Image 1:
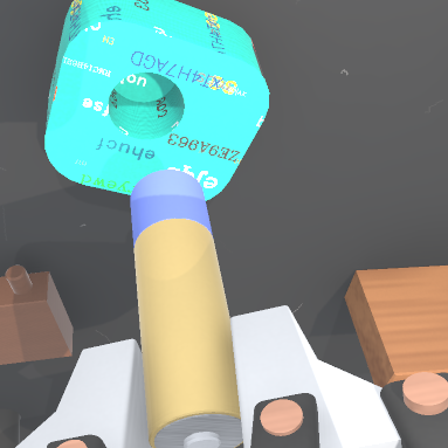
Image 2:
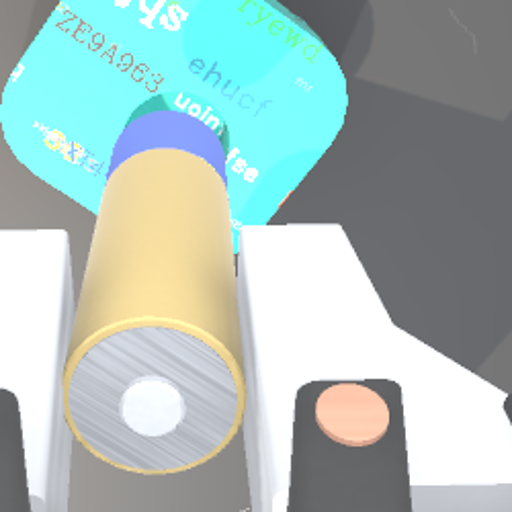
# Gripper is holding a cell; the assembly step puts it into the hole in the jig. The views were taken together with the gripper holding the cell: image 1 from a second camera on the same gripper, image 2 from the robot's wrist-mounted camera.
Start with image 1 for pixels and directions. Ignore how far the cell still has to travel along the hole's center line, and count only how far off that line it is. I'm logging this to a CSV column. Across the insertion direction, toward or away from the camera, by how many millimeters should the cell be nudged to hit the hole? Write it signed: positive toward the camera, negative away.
5
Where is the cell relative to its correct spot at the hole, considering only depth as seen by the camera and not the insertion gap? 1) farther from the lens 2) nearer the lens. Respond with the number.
1
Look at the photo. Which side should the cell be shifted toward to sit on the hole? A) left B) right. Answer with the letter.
A
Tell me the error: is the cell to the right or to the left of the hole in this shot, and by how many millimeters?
To the right, 2 millimeters
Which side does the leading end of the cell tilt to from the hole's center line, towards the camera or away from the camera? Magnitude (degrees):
2.4° away
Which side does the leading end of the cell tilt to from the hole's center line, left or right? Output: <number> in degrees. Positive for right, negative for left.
-1.1
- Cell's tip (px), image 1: [167, 198]
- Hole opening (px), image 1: [146, 107]
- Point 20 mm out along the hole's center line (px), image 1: [152, 169]
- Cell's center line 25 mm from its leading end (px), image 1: [181, 297]
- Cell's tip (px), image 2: [168, 163]
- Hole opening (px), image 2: [175, 144]
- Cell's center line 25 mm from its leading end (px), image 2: [162, 253]
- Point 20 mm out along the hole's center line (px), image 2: [177, 191]
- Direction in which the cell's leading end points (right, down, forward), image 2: [0.03, -0.37, 0.93]
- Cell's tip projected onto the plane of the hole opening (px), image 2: [167, 112]
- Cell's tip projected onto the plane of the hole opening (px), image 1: [158, 125]
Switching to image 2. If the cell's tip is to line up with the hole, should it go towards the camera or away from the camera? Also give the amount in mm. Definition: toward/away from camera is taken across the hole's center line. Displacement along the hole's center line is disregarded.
5 mm away
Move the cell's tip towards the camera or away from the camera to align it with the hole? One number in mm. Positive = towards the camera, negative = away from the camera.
-5
